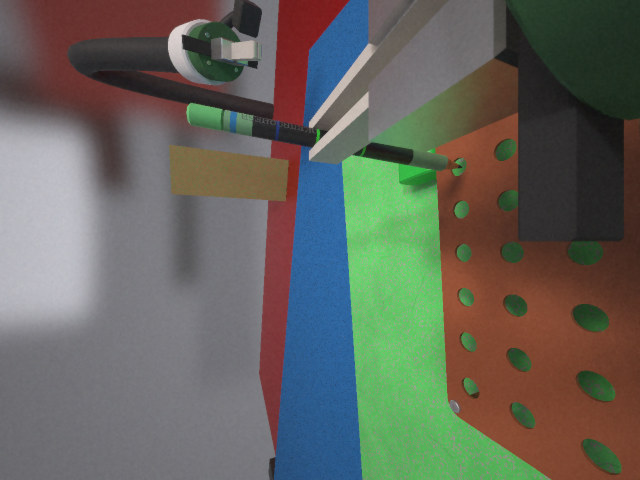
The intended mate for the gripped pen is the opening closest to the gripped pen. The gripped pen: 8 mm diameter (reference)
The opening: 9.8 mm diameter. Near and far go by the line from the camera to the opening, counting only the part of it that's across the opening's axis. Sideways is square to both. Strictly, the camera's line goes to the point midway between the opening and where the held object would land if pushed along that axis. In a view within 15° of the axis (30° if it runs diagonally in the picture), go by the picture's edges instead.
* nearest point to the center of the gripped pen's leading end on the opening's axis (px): (454, 166)
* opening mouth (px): (458, 166)
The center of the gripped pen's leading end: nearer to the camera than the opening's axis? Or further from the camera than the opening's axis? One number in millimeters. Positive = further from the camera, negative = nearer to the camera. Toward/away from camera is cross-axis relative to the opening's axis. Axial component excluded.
-4.7
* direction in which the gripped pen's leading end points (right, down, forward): [0.96, 0.08, 0.27]
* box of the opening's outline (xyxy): [450, 157, 466, 176]
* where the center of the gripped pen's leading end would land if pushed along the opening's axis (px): (465, 167)
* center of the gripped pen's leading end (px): (461, 167)
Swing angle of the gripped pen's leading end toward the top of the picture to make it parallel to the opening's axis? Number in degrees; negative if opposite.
+1
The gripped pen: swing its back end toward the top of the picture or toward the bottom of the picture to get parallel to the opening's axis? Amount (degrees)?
1° down
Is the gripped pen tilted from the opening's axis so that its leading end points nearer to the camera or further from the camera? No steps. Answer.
nearer
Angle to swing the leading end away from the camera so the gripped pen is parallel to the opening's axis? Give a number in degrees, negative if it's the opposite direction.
+8
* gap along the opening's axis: 3.0 mm
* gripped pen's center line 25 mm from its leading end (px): (421, 159)
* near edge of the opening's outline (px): (465, 168)
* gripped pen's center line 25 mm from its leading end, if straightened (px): (426, 161)
